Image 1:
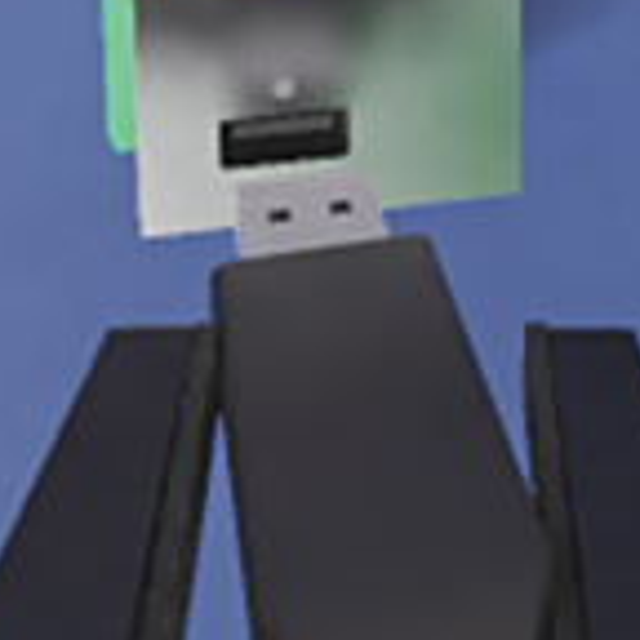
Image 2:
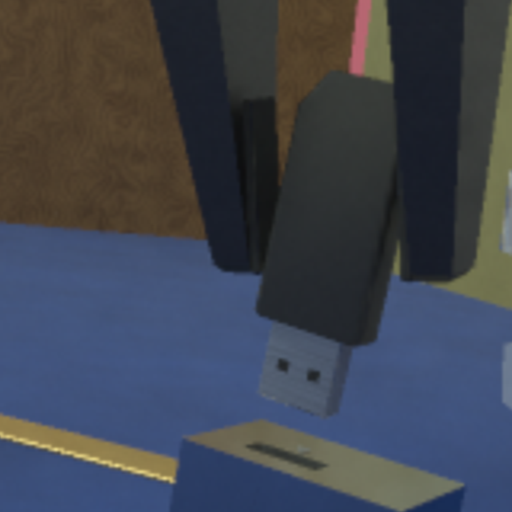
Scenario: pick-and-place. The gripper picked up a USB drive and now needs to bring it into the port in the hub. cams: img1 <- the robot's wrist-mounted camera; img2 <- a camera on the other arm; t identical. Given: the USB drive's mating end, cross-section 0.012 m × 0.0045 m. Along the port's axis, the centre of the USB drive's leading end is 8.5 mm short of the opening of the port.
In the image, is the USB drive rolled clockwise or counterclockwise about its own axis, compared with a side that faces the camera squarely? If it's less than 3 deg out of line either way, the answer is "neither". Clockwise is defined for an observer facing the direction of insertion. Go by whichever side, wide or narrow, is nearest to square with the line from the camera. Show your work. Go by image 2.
Across its tip, its midline runs from (263, 392) to (331, 417)
Square to the camera, that would run from (258, 395) to (336, 413)
So it's rolled about 26° clockwise
Answer: Clockwise
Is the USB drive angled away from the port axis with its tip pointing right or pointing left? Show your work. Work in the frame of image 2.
Tip at (297, 404)
30 mm back along its center line: (339, 211)
If it were straight, that would be at (334, 209)
The difference has a component of 5.6 px right
At about 6.8 px/mm, that's 5.6 / 6.8 = 0.8 mm
Its rear end leans asin(0.8 / 30) = 2° that way, so its tip points left
Answer: Left
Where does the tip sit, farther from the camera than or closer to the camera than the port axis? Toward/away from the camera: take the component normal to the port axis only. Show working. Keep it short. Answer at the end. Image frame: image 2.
Image 2: tip at (297, 404), port at (286, 456)
Image 1: tip at (300, 196), port at (284, 139)
Let g be the gap along the axis, d the offset away from image 2's camera, and s the offset to the right in image 2
s ≈ 0.2 mm
In image 2 it looks 7.9 mm out along the axis: 0.97 g + 0.25 d = 7.9
In image 1 it looks 5.0 mm out along the axis: 0.5 g - 0.82 d - 0.28 s = 5.0
Solving: g = 8.4 mm, d = -1.0 mm
Answer: Closer
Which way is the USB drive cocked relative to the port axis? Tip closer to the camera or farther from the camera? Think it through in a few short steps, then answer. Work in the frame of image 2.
If it were straight, the USB drive would be seen about 77° from end-on
It's seen about 75° from end-on
Its rear end leans 77 - 75 = 2° closer to the camera, so its tip points farther from the camera
Answer: Farther
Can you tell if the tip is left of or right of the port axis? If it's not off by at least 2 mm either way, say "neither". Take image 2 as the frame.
neither
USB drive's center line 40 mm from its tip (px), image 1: (396, 574)
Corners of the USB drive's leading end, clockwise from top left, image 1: (233, 183), (365, 164), (366, 210), (234, 229)
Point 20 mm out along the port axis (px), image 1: (307, 267)
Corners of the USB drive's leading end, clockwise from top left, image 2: (256, 394), (271, 390), (338, 414), (324, 419)
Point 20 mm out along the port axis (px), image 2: (310, 329)
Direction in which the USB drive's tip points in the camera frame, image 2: [-0.20, 0.96, 0.20]
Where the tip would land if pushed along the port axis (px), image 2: (287, 458)
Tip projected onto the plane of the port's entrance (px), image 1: (291, 147)
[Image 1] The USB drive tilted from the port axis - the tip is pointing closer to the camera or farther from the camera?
Closer
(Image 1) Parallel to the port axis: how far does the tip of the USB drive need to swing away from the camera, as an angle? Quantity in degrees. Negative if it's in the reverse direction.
2
